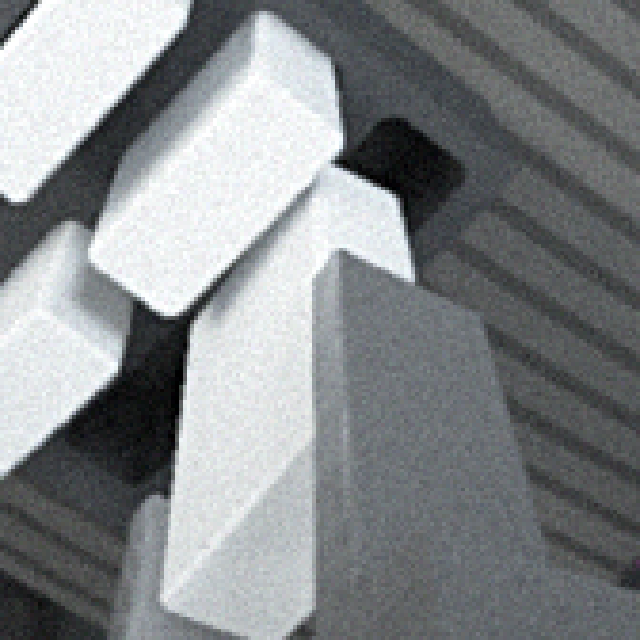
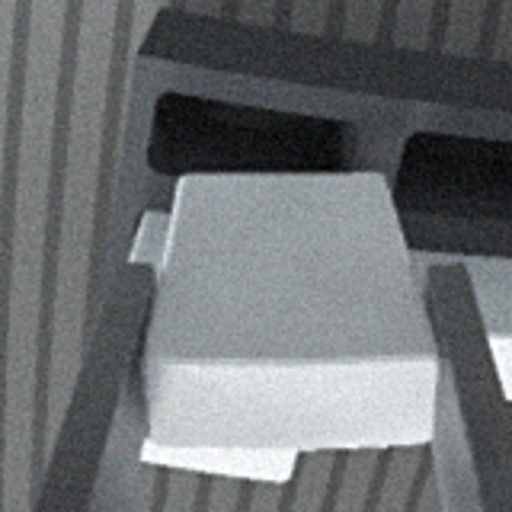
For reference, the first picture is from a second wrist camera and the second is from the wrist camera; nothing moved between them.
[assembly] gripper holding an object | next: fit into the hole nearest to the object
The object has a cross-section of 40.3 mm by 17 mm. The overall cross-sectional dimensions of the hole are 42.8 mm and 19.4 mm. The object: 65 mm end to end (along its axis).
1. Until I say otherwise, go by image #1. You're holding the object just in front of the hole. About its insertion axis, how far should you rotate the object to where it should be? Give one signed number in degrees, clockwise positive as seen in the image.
+10°
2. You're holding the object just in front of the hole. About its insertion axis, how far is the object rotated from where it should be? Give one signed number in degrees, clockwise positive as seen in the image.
-10°
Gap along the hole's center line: 12.9 mm
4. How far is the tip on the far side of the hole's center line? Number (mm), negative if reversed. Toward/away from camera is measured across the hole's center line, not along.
0.6
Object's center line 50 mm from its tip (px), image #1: (298, 463)
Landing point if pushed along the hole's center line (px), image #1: (292, 233)
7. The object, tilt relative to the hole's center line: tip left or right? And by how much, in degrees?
0°
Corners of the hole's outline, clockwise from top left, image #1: (391, 107), (474, 171), (312, 333), (229, 275)
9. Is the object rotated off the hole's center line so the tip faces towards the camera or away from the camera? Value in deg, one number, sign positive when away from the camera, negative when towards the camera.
-2
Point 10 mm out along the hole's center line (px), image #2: (249, 169)
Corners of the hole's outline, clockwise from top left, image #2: (157, 88), (362, 123), (344, 203), (144, 170)
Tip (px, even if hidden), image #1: (292, 268)
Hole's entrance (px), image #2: (251, 148)
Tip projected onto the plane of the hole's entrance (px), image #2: (282, 183)
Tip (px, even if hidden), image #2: (282, 211)
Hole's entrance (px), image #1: (351, 226)
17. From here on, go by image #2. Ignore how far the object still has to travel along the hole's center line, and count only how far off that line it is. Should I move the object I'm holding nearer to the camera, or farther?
I should move it nearer.
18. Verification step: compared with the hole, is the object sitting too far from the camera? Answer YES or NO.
YES
